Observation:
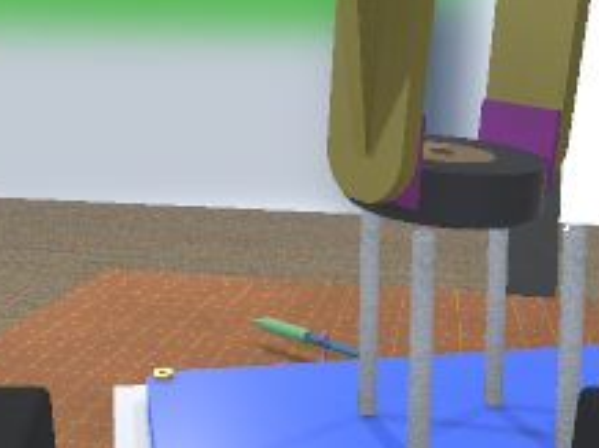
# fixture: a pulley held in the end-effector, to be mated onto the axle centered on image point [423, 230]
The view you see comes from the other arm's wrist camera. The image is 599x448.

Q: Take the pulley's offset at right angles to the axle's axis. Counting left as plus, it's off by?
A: -3.0 mm
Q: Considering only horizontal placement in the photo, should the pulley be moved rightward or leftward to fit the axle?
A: It should be moved leftward.
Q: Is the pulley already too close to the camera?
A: Yes
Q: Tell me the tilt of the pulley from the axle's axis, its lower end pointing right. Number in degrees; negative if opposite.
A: -4
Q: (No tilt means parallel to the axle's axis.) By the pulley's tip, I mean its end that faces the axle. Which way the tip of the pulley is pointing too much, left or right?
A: It points too much to the left.
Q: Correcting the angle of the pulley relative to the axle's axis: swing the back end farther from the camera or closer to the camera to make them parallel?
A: Farther
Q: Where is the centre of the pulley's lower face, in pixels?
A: [439, 202]
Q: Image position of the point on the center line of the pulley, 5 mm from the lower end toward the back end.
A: [441, 176]
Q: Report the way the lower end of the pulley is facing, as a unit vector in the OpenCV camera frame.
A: [-0.06, 0.98, 0.19]
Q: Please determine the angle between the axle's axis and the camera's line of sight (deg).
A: 79
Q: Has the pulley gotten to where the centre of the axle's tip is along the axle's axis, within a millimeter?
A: No
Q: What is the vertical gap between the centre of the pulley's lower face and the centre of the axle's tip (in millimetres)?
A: 13.0
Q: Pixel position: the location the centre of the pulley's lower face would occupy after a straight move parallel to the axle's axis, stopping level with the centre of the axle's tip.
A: [437, 268]
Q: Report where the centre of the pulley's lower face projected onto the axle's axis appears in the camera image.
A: [425, 176]
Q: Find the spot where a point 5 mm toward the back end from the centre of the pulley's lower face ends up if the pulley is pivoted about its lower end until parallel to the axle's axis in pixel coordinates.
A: [439, 175]
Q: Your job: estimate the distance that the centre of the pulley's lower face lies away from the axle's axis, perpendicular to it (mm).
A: 38.9
